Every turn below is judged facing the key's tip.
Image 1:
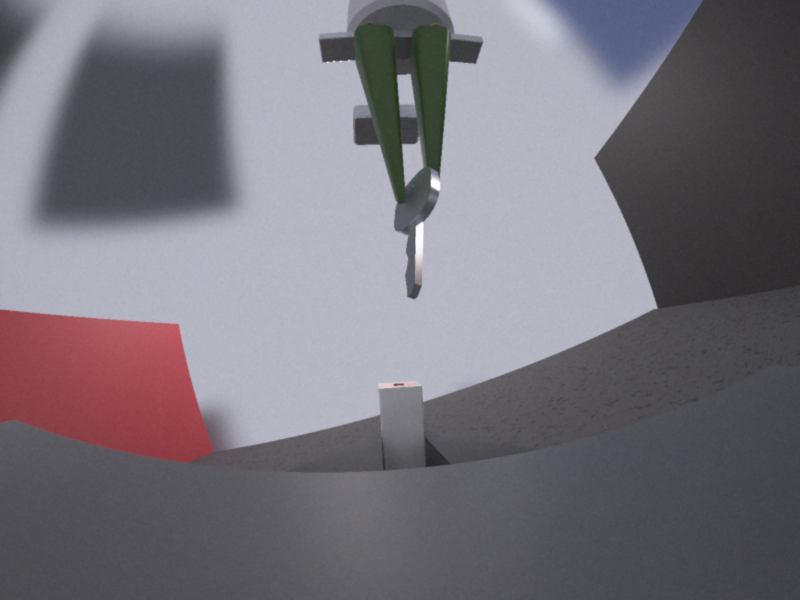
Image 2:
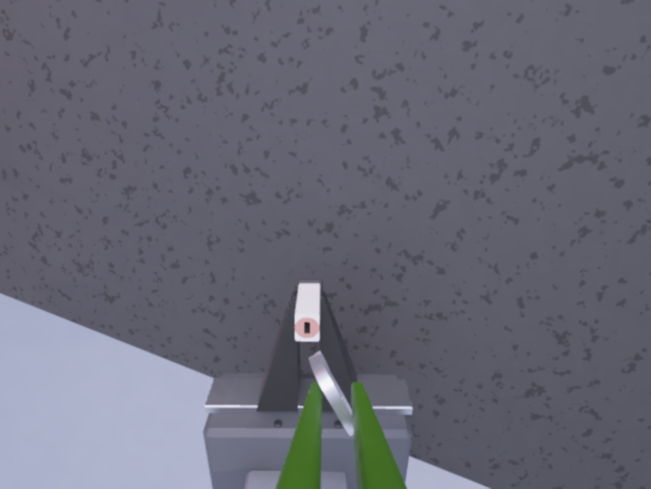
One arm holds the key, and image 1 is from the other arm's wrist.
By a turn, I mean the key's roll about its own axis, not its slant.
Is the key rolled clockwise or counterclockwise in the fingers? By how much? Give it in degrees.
clockwise, 30°
